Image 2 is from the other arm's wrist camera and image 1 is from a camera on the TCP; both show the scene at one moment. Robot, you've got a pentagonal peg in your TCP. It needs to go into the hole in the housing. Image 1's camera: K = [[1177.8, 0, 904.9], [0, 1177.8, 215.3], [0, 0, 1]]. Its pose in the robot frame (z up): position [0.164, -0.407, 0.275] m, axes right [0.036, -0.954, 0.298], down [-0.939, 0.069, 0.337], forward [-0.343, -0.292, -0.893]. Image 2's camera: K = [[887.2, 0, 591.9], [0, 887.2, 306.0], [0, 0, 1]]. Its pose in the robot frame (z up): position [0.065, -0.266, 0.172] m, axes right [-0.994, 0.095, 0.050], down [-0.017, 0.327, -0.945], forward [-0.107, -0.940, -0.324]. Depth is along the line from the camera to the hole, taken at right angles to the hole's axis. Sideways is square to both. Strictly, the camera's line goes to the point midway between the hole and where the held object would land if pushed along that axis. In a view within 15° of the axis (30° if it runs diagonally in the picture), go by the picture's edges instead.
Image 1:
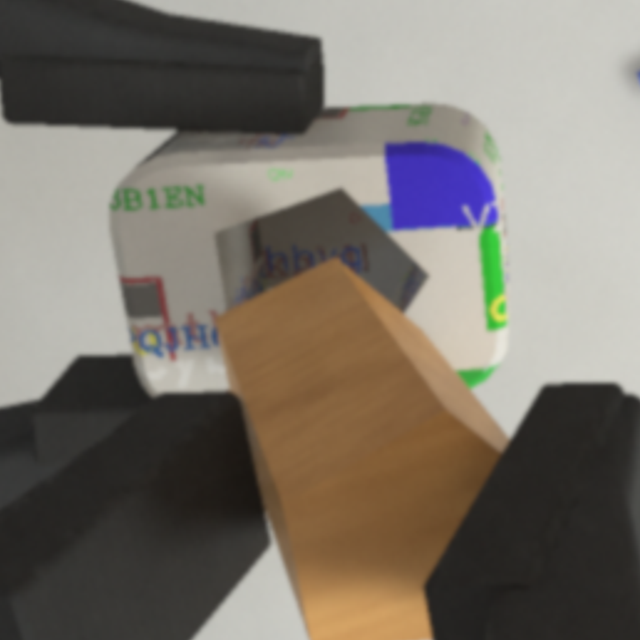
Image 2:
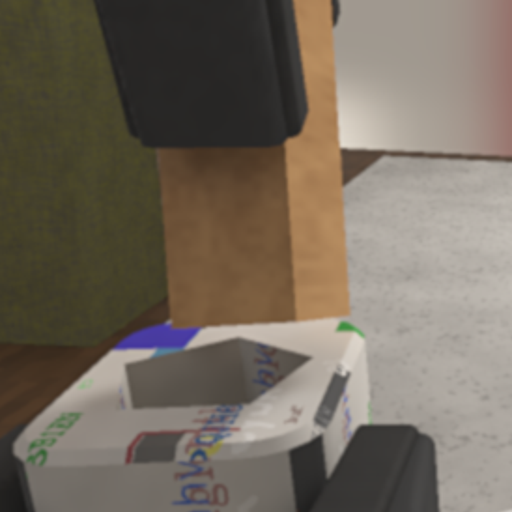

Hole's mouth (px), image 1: (318, 284)
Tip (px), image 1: (317, 353)
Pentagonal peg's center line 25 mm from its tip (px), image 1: (359, 429)
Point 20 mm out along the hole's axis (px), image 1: (290, 346)
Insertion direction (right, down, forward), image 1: [-0.30, -0.29, 0.91]
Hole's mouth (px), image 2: (210, 372)
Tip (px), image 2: (255, 322)
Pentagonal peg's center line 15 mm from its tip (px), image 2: (247, 206)
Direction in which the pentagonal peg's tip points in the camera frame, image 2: [0.05, 1.00, 0.03]
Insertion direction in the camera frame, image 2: [0.00, 0.95, 0.33]
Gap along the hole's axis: 6.8 mm
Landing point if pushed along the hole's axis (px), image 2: (261, 370)
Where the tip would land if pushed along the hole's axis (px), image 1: (325, 332)

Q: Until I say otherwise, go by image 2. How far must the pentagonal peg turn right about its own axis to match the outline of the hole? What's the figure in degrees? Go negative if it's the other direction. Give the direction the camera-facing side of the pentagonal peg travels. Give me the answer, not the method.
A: -2

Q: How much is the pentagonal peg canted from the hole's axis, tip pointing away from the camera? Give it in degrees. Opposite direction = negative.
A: -17

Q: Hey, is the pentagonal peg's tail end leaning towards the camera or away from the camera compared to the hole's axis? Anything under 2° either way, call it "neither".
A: Away

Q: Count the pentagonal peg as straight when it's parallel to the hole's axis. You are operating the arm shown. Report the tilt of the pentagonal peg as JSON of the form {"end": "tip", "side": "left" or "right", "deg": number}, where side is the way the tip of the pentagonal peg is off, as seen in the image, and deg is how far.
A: {"end": "tip", "side": "left", "deg": 4}

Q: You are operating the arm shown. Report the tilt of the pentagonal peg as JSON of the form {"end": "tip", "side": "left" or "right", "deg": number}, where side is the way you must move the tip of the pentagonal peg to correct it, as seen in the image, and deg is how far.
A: {"end": "tip", "side": "right", "deg": 4}

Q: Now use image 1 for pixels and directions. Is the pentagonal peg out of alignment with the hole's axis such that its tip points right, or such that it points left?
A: Left

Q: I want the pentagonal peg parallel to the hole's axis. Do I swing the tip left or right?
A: Right

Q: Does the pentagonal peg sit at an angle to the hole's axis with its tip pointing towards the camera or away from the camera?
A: Away
